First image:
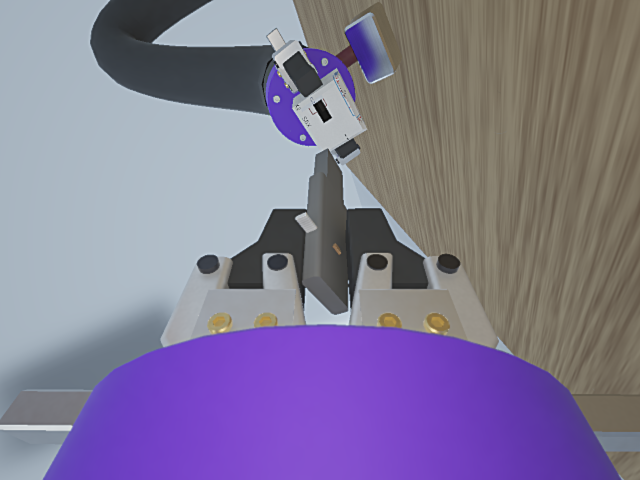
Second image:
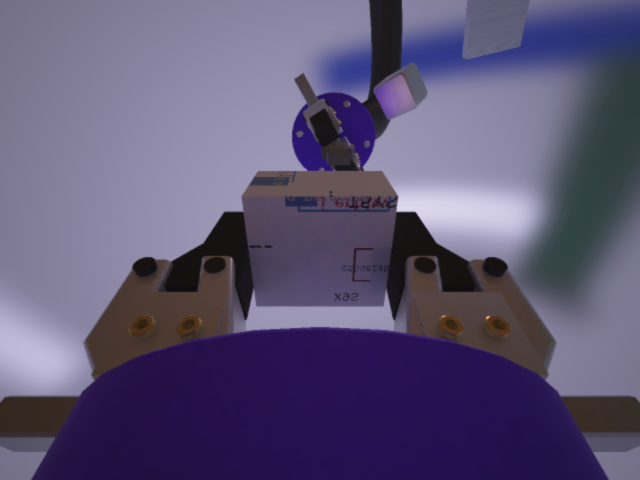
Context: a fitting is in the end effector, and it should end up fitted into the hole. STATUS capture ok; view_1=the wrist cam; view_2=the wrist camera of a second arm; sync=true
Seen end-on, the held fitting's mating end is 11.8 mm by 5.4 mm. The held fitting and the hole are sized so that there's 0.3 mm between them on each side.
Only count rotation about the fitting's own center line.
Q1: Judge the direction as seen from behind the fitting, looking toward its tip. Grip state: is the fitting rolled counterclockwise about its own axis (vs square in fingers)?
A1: yes
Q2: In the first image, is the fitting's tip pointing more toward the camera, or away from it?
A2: away
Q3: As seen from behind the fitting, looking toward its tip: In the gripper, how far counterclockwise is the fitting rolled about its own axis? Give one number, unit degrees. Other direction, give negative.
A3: 29.0
